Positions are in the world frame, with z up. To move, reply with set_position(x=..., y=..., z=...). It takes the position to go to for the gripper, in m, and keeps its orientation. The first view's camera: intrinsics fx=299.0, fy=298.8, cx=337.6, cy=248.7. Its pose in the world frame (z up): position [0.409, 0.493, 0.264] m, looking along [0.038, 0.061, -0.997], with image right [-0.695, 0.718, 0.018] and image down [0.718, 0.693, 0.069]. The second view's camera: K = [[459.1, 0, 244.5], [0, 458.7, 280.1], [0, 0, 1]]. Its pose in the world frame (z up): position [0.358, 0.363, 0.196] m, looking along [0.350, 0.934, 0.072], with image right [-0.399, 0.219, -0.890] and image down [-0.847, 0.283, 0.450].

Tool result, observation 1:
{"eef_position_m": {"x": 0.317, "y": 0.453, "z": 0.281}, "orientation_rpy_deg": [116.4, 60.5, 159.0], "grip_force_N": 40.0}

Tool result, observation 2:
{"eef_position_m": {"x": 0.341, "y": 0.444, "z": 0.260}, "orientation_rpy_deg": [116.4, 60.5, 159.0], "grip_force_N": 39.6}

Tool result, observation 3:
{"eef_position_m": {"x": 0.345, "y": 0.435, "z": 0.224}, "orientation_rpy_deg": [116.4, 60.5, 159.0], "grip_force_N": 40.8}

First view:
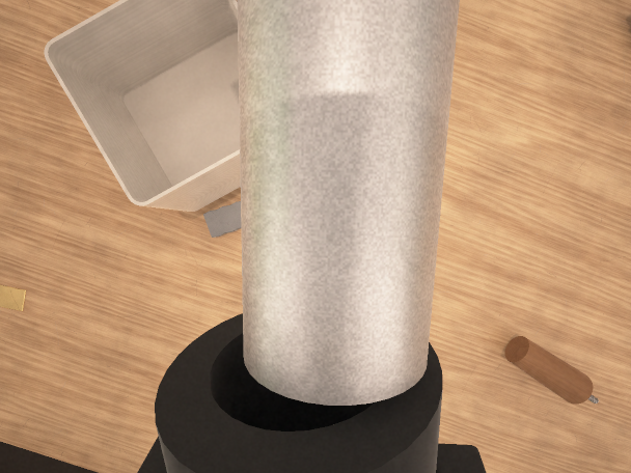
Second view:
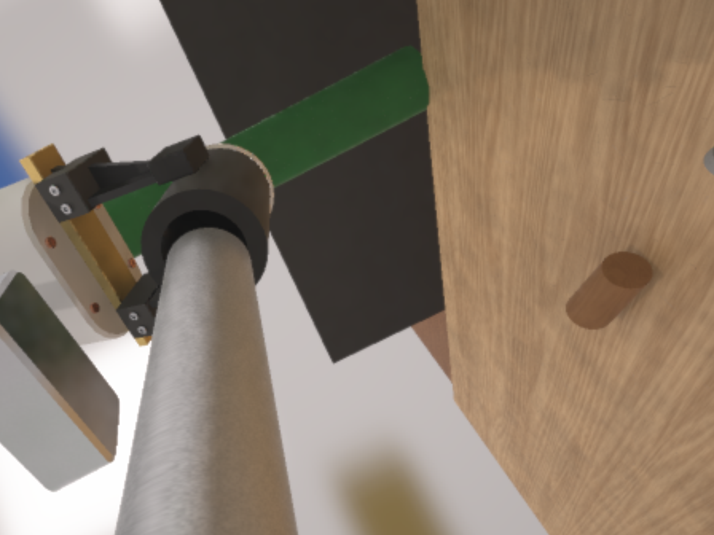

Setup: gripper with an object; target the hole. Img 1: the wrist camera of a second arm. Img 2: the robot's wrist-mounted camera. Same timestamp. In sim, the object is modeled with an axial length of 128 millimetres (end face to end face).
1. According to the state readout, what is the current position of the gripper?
{"x": 0.345, "y": 0.435, "z": 0.224}

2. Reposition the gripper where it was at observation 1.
set_position(x=0.317, y=0.453, z=0.281)

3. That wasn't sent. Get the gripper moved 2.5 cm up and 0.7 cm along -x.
set_position(x=0.338, y=0.435, z=0.249)
